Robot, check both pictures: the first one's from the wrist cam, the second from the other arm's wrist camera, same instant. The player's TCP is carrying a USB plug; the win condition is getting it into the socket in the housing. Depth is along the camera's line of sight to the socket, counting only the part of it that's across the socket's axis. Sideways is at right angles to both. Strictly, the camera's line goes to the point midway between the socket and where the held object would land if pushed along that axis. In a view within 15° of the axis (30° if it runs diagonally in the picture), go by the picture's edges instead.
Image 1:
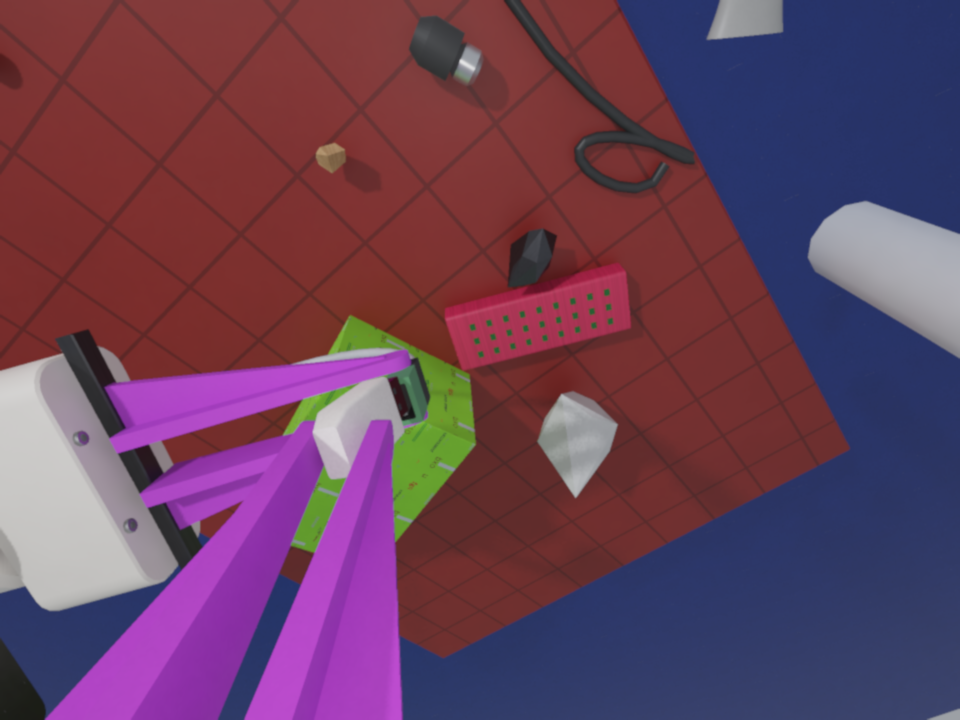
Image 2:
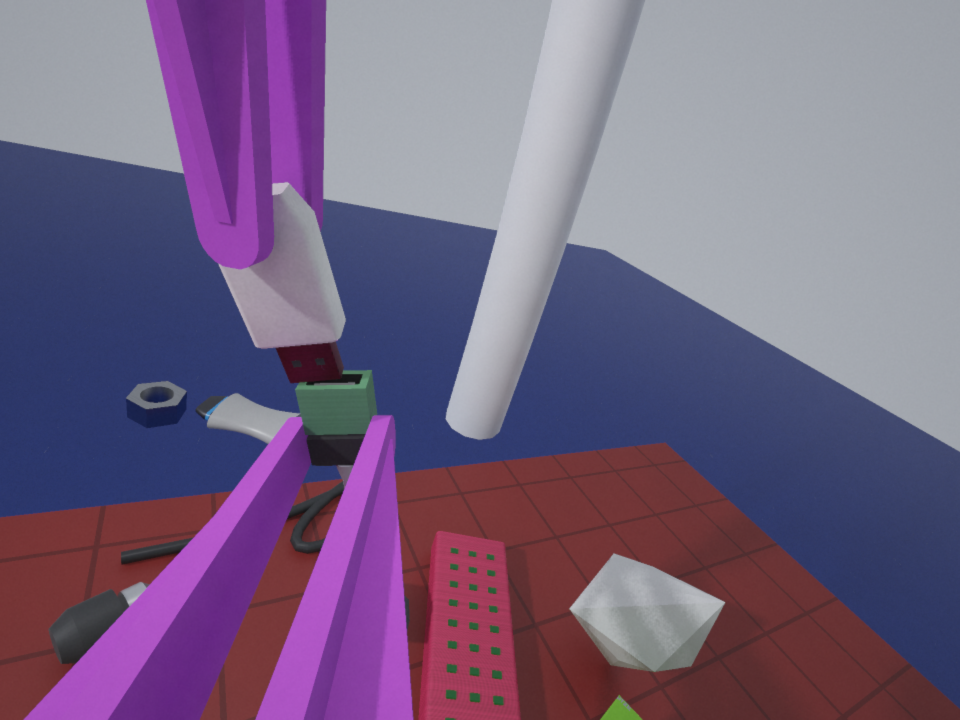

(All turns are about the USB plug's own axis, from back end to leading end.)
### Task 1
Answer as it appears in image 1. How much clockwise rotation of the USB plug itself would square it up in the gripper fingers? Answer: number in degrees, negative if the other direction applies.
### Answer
15.5
